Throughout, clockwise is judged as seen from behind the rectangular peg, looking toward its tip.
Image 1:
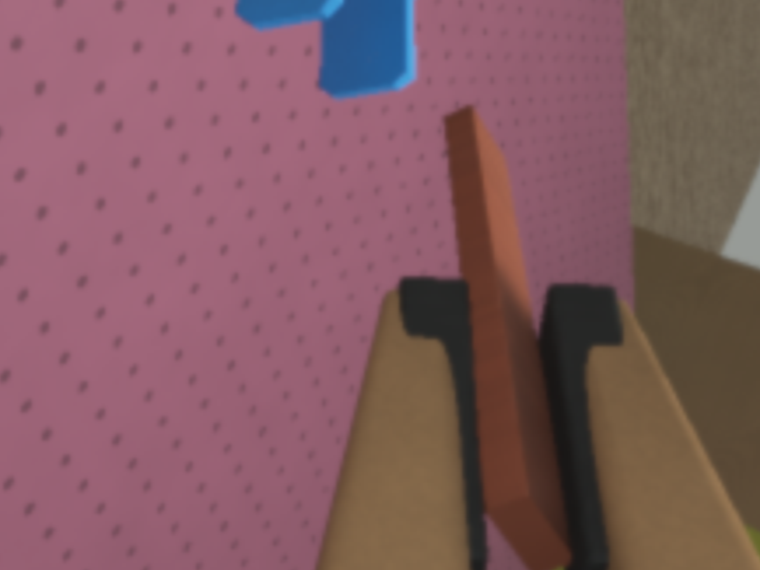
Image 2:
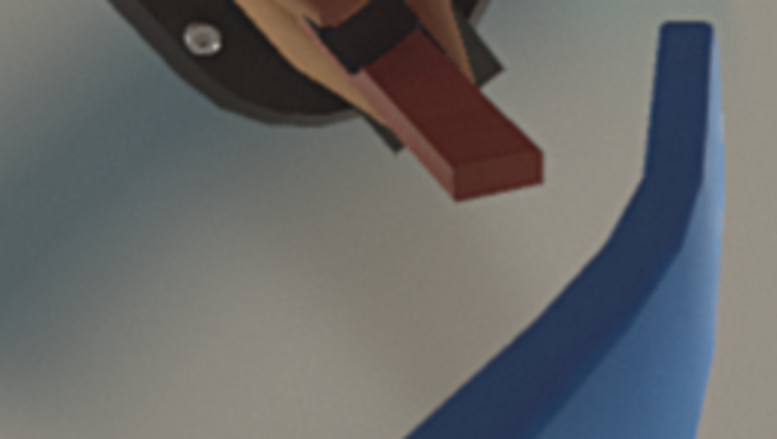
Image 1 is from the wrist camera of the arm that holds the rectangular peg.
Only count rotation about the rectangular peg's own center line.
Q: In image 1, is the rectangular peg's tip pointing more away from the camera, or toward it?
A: Away
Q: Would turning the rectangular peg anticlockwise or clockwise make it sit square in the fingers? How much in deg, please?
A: Clockwise, 32°
